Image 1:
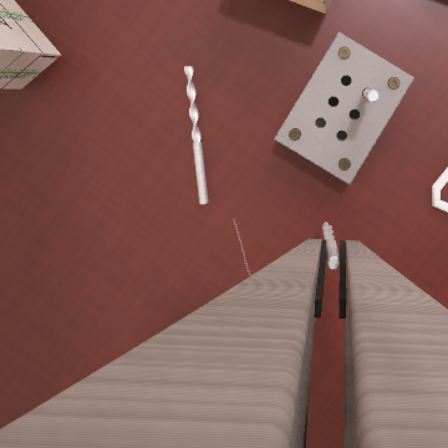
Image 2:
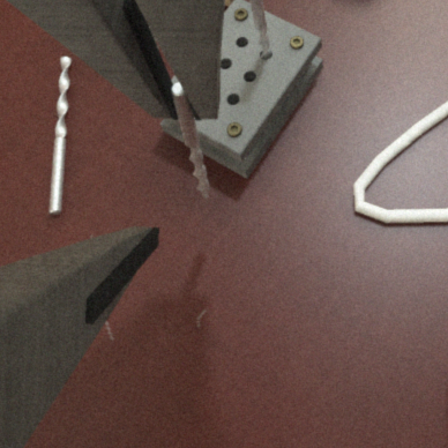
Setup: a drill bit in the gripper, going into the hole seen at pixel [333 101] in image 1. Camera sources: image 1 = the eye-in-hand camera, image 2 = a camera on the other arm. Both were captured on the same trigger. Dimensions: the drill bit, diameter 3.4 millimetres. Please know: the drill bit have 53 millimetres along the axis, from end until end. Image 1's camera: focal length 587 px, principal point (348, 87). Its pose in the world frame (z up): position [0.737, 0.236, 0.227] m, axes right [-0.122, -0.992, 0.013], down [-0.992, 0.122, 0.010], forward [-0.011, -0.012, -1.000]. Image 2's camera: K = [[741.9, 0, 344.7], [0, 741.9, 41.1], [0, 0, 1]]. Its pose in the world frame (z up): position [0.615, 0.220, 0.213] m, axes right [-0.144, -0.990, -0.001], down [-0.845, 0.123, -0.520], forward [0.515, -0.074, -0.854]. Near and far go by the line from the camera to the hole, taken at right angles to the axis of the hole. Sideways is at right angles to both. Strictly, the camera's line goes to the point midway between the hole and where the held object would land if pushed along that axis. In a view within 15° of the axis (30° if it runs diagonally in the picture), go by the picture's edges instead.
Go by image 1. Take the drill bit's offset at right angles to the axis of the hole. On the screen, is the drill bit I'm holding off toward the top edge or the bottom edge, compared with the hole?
bottom

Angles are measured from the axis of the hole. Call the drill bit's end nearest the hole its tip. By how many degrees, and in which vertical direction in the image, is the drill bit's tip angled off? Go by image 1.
3.8° down

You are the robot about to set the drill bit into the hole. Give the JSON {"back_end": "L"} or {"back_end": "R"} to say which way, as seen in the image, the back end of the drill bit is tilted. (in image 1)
{"back_end": "R"}

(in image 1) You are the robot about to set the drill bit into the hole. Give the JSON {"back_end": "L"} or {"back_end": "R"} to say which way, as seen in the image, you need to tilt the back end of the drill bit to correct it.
{"back_end": "L"}

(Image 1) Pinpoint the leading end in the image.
(327, 226)

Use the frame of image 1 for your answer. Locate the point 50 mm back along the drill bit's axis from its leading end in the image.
(333, 260)

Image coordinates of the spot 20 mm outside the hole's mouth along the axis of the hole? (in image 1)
(332, 103)

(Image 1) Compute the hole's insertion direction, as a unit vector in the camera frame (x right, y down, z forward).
[-0.01, -0.01, 1.00]

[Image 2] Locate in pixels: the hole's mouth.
(225, 63)

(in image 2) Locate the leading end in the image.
(204, 192)

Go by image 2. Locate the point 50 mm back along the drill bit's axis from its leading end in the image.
(180, 95)

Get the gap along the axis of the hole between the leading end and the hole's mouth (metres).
0.0061 m

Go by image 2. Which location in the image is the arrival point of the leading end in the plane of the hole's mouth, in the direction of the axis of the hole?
(208, 200)

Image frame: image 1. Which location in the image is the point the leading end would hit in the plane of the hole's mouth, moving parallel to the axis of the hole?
(327, 222)
